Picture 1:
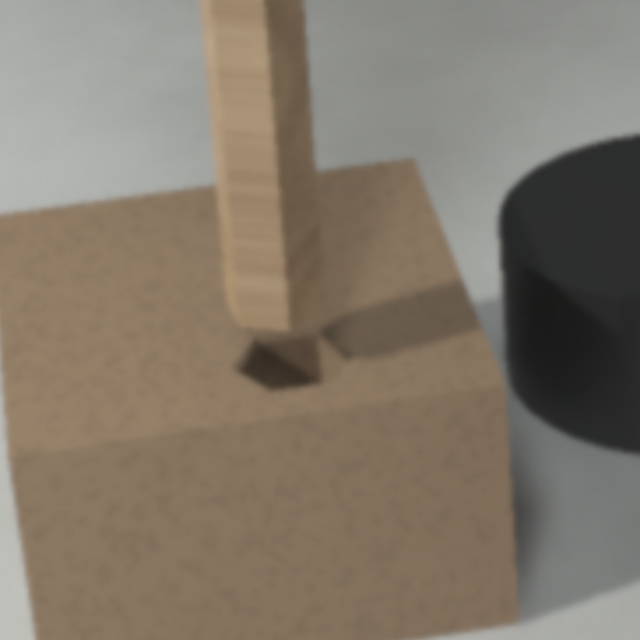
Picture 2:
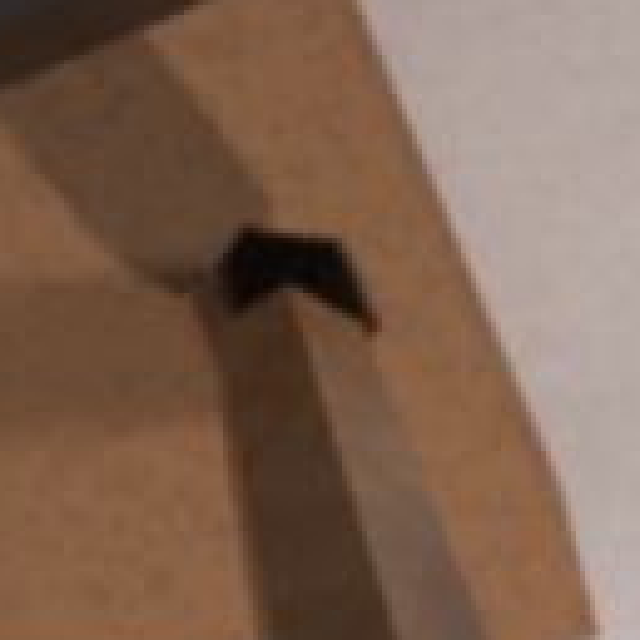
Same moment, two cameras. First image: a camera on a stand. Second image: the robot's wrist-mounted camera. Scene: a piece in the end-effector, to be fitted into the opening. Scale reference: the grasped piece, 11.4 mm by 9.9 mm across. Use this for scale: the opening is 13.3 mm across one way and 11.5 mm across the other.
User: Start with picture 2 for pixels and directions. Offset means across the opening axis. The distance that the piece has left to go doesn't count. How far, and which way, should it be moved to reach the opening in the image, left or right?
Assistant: 0.6 mm left
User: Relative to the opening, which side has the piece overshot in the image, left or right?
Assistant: Right
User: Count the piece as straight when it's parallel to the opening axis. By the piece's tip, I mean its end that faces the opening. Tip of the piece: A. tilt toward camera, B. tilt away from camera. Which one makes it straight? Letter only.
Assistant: A
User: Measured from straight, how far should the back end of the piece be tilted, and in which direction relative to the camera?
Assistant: 3°, away from the camera
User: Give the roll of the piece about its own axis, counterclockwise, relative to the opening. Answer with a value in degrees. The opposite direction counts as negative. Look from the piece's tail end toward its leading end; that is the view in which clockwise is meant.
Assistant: -22
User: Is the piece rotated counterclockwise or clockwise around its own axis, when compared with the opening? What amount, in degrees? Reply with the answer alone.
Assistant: Clockwise, 22°
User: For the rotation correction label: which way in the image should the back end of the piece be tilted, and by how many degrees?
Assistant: Left, 5°
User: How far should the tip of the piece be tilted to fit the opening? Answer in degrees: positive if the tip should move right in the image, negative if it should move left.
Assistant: +5°
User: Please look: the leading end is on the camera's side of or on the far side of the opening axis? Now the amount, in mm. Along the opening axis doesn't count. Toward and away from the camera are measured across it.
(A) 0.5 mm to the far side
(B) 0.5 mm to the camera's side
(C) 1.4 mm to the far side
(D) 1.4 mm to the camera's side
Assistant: C
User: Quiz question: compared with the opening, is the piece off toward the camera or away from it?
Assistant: Away from it
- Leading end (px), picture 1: x=276, y=306
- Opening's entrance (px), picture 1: x=295, y=358
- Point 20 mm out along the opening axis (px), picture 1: x=280, y=202
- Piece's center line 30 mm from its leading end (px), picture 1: x=257, y=74
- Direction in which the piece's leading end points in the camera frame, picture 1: [0.03, 0.86, 0.52]
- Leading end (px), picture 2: x=289, y=365
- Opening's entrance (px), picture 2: x=281, y=313
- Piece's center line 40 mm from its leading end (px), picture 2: x=347, y=575
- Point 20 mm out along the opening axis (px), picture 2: x=278, y=408
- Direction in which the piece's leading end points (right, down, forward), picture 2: [-0.13, -0.37, 0.92]
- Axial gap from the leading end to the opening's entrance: 7.1 mm
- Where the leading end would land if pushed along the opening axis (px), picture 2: x=290, y=333
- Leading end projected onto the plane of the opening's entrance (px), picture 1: x=281, y=360
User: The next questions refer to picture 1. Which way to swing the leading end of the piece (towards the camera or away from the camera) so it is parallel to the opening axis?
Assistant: Towards
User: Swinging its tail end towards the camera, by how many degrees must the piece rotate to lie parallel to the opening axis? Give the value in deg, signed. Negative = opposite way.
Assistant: -5
